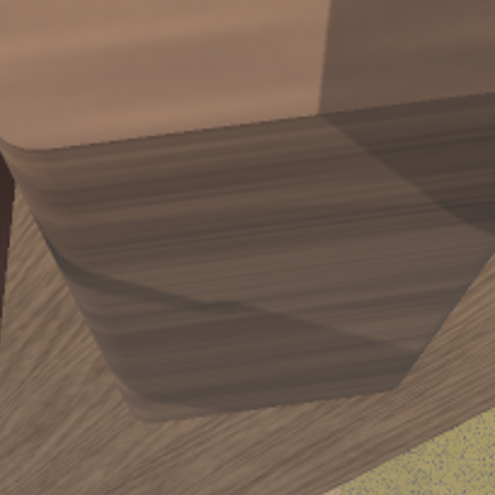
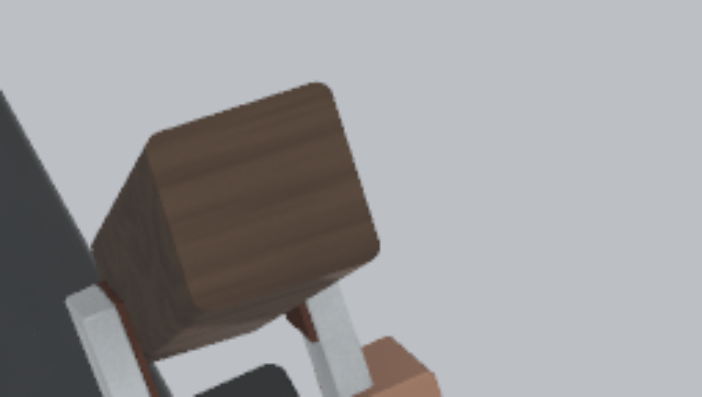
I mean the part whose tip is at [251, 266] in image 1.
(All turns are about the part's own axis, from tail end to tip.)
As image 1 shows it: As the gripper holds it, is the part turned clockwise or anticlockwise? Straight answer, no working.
anticlockwise
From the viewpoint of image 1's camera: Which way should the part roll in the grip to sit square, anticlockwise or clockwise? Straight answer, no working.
clockwise
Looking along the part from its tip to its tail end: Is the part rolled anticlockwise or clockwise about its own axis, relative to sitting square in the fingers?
clockwise
